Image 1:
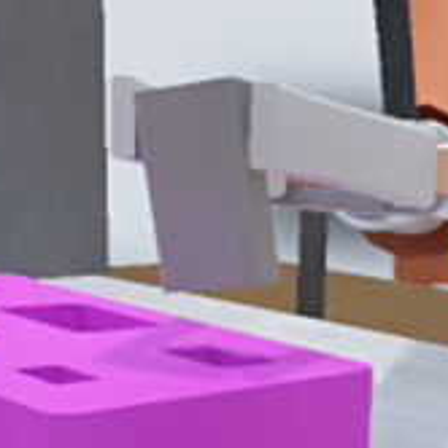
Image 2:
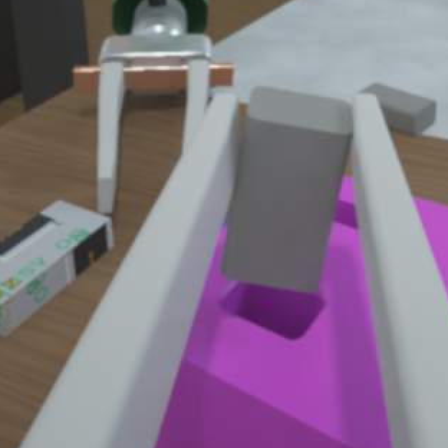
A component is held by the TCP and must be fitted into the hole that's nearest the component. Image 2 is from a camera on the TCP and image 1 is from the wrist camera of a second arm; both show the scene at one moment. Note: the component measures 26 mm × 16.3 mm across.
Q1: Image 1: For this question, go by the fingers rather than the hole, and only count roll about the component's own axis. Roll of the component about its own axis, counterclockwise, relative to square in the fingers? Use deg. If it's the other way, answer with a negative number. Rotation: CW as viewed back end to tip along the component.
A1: 0

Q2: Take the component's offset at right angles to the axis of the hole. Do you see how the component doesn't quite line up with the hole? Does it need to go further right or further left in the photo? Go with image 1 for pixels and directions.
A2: It needs to go further left.

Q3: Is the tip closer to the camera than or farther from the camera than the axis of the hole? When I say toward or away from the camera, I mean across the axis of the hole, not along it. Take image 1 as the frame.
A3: Farther

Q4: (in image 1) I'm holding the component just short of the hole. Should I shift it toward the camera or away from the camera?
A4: I should shift it toward the camera.

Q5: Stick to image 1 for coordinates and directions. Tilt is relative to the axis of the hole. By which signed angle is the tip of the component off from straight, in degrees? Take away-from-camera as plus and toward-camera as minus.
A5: -7°

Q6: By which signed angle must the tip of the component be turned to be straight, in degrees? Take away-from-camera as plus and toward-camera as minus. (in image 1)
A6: +7°

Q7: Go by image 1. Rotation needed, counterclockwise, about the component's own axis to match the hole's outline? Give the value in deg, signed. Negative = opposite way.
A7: -28

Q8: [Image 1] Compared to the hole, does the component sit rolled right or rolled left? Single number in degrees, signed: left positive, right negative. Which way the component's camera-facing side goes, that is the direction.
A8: -28
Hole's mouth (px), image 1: (217, 355)
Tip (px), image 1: (223, 287)
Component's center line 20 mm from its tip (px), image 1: (210, 202)
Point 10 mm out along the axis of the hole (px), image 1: (217, 313)
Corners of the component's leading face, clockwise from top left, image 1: (159, 295), (188, 291), (284, 280), (260, 283)
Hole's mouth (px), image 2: (272, 300)
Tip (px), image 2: (271, 262)
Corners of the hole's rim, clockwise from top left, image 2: (250, 265), (328, 297), (297, 340), (215, 303)
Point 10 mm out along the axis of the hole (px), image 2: (271, 268)
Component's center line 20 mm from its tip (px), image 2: (284, 198)
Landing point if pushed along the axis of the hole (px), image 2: (273, 313)
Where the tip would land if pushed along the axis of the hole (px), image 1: (222, 351)
